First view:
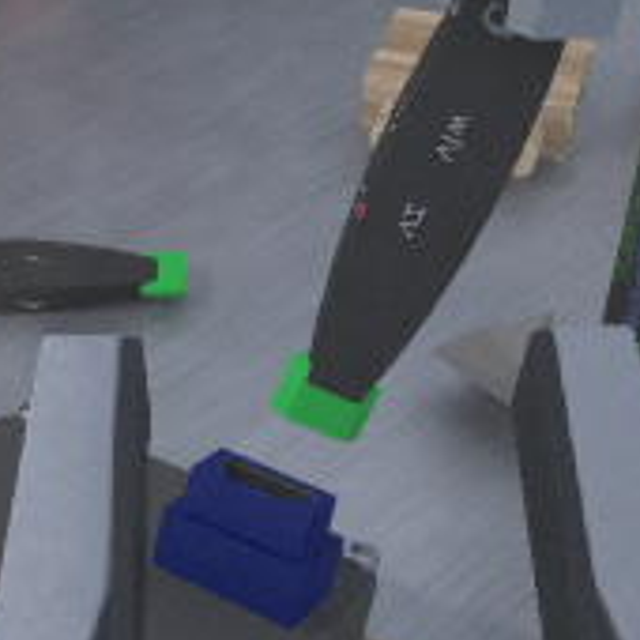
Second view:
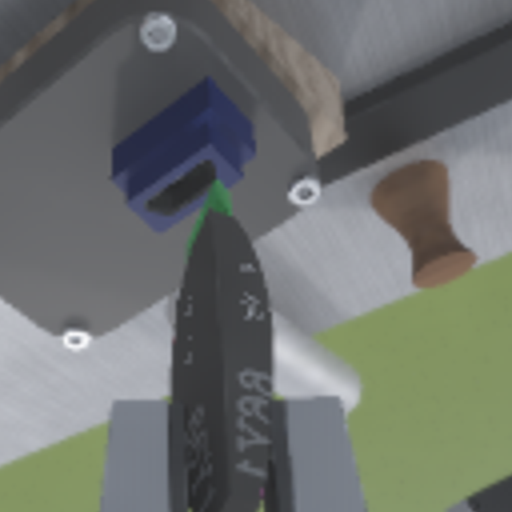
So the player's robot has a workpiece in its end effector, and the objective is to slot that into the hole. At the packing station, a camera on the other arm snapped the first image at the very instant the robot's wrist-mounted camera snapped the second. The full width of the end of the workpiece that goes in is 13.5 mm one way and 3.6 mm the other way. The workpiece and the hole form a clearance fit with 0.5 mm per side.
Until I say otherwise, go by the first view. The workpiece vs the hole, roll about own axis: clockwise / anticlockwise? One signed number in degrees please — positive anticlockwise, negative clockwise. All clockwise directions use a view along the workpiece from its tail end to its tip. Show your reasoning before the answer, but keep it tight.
Across its tip, its midline runs from (273, 410) to (353, 443)
Matched to the hole, that would run from (277, 406) to (350, 448)
So it's rolled about 28° anticlockwise
Answer: +28
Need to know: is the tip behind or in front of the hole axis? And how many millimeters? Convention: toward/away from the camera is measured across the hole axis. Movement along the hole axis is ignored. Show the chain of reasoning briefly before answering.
The first view: tip at (313, 427), hole at (264, 481)
The second view: tip at (210, 214), hole at (183, 191)
Let g be the gap along the axis, d the offset away from the first view's camera, and s the offset to the right in the first view
s ≈ 5.1 mm
In the first view it looks 9.1 mm out along the axis: 0.9 g + 0.44 d - 0.01 s = 9.1
In the second view it looks 4.3 mm across the axis (right is positive): -0.85 d + 0.52 s = 4.3
Solving: g = 11.1 mm, d = -1.9 mm
Answer: in front, 1.9 mm
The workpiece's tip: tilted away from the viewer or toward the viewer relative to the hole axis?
toward
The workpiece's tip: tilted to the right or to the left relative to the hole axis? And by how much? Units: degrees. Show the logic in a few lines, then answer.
Tip at (313, 427)
50 mm back along its center line: (472, 96)
If it were straight, that would be at (399, 77)
The difference has a component of 78.3 px to the right
At about 7.77 px/mm, that's 78.3 / 7.77 = 10.1 mm
Its tail end leans asin(10.1 / 50) = 12° that way, so its tip points to the left
Answer: left, 12°
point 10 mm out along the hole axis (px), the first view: (278, 420)
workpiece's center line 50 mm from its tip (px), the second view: (221, 378)
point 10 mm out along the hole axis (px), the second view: (185, 227)
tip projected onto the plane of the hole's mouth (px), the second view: (207, 175)
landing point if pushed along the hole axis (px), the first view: (297, 495)
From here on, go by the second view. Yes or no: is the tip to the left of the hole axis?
no
